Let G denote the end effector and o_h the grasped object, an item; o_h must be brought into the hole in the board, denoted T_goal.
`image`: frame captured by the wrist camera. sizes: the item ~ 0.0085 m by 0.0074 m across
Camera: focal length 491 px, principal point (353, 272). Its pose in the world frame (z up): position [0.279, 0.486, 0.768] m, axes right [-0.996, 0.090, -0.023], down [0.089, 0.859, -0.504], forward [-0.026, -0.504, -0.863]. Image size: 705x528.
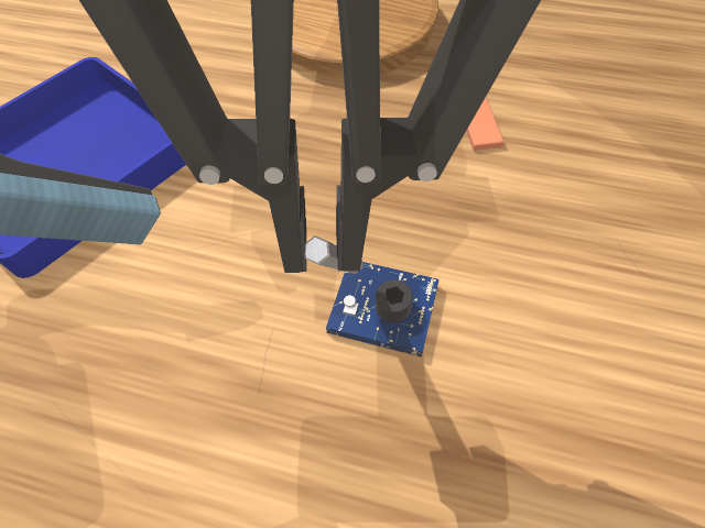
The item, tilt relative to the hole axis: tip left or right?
right
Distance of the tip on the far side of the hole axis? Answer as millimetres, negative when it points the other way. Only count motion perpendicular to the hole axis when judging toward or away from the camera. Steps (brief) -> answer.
Tip at (354, 264), hole at (394, 295)
Gap along the axis ≈ 12.3 mm
Pushed straight in, it lands at (354, 278)
Its miss has a component of 15.6 px farther from the camera
Scale that way ≈ 1.97 px/mm
Offset = 15.6 / 1.97 = 7.9 mm
Final answer: +7.9
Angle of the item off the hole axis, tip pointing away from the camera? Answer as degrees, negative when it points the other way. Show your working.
Tip at (354, 264)
50 mm back along its center line: (330, 255)
If it were straight, that would be at (351, 188)
The difference has a component of 56.6 px closer to the camera
At about 2.43 px/mm, that's 56.6 / 2.43 = 23.3 mm
Its tail end leans asin(23.3 / 50) = 28° that way, so its tip points farther from the camera
Final answer: +28
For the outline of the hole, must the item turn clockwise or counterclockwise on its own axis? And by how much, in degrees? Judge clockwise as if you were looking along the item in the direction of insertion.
clockwise, 19°
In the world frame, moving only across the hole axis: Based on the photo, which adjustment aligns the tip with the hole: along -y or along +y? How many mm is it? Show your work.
Move right ≈ 17.8 mm, along [-0.99, 0.14, 0.00]
Move farther from the camera ≈ -7.9 mm, along [-0.14, -0.99, 0.00]
y: 17.8 × 0.14 + -7.9 × -0.99 = 10.3 mm
Final answer: +y, 10.3 mm
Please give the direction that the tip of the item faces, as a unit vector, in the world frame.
[-0.18, -0.45, -0.88]
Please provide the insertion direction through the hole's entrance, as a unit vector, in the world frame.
[0.00, 0.00, -1.00]
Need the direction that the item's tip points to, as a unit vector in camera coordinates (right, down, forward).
[0.16, 0.04, 0.99]
